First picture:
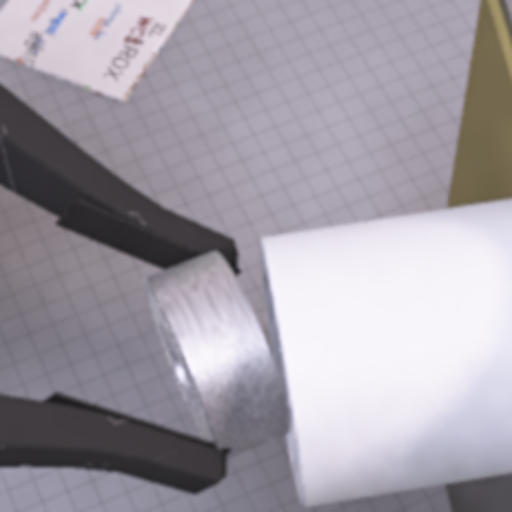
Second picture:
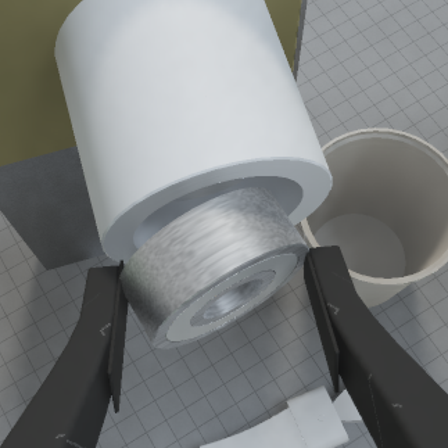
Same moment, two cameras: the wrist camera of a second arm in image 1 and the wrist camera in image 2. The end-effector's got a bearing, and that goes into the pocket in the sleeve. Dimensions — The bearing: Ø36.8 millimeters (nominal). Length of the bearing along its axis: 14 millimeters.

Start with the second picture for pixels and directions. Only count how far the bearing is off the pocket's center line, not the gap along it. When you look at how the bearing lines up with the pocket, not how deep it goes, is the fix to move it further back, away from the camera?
Yes
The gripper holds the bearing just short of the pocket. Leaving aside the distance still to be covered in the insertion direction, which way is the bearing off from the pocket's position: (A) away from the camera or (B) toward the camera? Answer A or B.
B
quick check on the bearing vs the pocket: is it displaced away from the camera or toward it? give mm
toward the camera, 3.2 mm
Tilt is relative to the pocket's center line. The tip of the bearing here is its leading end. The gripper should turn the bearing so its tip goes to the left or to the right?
So the tip goes to the right.
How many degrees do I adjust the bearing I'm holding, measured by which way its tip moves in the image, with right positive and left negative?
14°
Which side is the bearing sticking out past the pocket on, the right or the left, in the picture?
left
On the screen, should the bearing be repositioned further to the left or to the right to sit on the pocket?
It should be repositioned further to the right.
